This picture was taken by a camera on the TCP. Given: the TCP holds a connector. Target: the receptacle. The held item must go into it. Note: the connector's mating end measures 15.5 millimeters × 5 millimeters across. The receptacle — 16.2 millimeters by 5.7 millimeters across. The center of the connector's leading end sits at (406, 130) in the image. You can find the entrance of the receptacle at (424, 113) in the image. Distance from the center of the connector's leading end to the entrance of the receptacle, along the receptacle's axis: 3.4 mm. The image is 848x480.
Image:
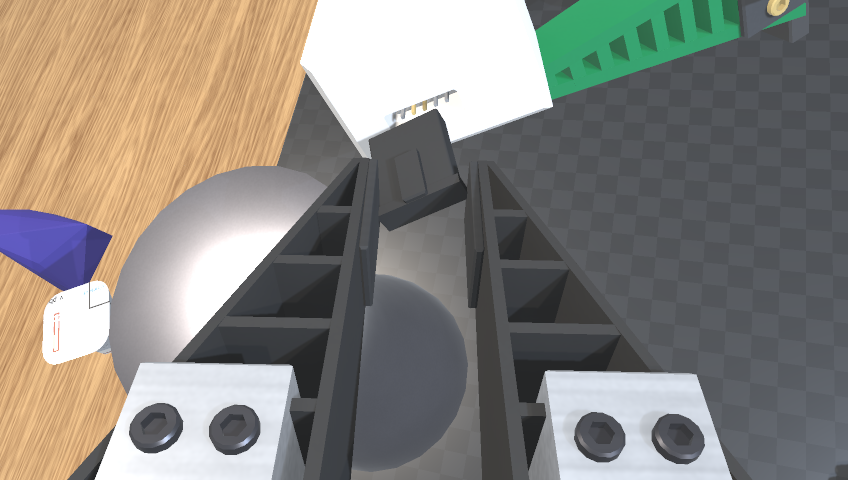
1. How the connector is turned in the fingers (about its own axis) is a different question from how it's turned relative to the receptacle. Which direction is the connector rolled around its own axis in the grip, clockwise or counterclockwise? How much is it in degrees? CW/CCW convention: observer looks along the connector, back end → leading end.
counterclockwise, 26°
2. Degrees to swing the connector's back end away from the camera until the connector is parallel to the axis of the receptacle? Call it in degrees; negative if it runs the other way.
-8
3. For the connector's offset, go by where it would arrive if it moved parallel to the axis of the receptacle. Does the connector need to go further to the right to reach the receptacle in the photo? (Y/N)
Y
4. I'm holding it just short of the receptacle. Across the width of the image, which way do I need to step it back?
To the right.
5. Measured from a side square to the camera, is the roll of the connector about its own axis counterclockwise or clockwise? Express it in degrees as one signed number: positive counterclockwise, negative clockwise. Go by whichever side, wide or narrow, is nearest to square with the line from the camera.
17
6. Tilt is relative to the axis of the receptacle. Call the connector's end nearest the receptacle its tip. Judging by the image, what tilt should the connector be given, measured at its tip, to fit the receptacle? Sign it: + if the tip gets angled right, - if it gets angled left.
11°
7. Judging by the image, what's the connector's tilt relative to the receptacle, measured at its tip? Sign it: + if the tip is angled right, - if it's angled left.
-11°
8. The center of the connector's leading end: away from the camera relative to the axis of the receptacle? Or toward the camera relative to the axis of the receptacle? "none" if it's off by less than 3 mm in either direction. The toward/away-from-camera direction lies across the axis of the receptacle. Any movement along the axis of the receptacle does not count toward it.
none
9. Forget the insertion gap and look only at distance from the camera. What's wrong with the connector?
Too far from the camera.
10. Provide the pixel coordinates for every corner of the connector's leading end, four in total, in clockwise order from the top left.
(367, 138), (436, 106), (445, 122), (379, 153)
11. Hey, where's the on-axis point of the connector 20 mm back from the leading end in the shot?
(423, 206)
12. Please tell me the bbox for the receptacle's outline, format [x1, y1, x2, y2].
[383, 88, 466, 137]
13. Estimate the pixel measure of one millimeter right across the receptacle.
4.9
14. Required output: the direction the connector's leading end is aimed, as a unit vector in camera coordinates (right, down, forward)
[-0.17, -0.81, 0.57]
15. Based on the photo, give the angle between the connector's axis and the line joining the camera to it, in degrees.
45°
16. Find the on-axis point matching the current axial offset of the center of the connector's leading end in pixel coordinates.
(424, 123)
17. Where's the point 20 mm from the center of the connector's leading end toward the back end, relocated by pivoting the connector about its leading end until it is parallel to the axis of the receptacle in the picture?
(403, 196)
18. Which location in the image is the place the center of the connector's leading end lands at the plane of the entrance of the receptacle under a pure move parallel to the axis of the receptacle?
(407, 120)
